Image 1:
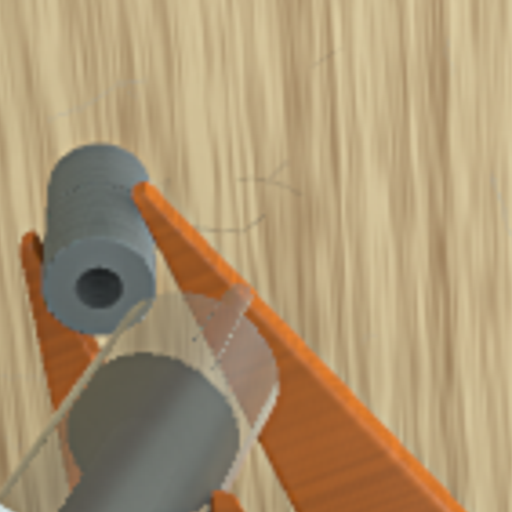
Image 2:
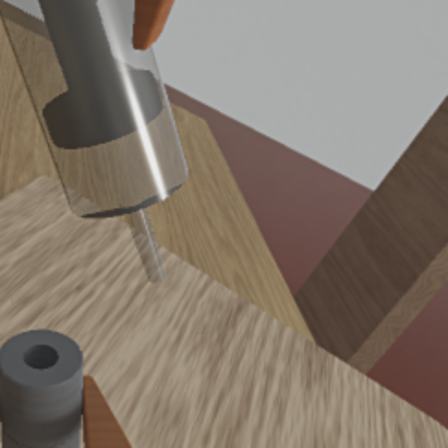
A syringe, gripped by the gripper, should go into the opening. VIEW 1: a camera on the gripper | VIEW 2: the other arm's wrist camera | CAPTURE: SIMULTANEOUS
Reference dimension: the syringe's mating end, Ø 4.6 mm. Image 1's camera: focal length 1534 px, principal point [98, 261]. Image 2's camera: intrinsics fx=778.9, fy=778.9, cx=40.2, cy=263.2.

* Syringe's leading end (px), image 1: [240, 293]
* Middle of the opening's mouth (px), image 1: [99, 288]
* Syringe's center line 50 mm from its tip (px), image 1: [117, 493]
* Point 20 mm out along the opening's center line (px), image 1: [99, 356]
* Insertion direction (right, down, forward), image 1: [0.00, -0.50, 0.87]
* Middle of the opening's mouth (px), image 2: [40, 356]
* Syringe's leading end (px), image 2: [157, 277]
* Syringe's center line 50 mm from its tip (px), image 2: [80, 43]
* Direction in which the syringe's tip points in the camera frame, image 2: [0.34, 0.84, 0.42]
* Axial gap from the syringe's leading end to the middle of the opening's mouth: 21.0 mm
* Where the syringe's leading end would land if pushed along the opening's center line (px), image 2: [148, 353]
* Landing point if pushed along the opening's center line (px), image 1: [229, 225]

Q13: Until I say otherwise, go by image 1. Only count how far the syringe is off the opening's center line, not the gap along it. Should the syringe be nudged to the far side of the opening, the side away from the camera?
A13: Yes

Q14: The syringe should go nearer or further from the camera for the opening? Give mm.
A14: Further, 9.9 mm.

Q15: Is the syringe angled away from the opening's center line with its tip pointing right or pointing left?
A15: Right

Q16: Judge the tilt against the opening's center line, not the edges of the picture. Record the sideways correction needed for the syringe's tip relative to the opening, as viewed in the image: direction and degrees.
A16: Left, 22°
